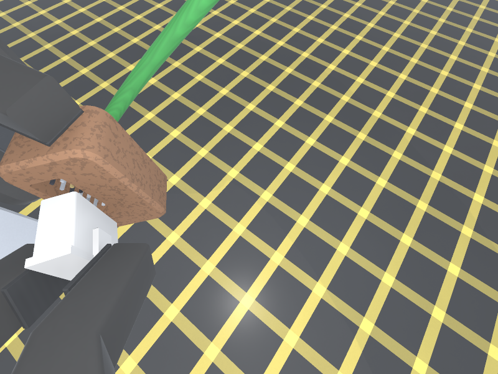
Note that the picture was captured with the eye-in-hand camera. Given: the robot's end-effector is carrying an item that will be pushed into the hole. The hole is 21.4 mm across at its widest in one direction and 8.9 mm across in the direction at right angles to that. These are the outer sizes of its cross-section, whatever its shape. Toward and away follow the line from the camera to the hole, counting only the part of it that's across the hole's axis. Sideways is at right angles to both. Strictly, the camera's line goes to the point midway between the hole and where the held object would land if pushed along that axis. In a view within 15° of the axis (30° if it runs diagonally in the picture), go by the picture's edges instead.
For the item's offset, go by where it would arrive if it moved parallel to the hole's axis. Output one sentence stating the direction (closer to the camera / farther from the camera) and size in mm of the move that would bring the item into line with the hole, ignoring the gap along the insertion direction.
Move it 1.8 mm closer to the camera.
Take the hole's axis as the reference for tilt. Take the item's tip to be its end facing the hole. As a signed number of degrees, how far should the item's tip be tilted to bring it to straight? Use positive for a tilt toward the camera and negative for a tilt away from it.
+8°
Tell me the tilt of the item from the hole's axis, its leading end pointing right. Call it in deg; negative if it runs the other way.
-7
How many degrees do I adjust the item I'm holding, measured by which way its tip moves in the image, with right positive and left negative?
7°
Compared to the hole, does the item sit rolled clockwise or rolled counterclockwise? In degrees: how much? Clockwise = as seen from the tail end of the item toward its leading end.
Clockwise, 8°
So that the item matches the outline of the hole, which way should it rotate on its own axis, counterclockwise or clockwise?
Counterclockwise
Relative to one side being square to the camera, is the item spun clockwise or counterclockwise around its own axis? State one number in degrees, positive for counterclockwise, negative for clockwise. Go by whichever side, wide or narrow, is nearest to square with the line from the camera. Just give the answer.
32
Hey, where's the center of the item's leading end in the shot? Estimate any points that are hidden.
[84, 213]
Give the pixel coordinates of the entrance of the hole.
[78, 200]
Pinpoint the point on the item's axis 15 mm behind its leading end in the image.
[82, 261]
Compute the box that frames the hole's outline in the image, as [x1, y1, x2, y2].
[27, 177, 117, 217]
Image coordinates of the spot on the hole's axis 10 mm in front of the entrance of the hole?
[70, 232]
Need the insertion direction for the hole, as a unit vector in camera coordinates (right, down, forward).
[-0.16, -0.86, 0.49]
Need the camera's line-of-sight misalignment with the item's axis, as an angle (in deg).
57°
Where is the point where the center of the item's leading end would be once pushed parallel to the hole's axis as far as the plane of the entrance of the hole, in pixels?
[86, 204]
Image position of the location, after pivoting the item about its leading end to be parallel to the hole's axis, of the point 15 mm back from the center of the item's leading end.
[72, 264]
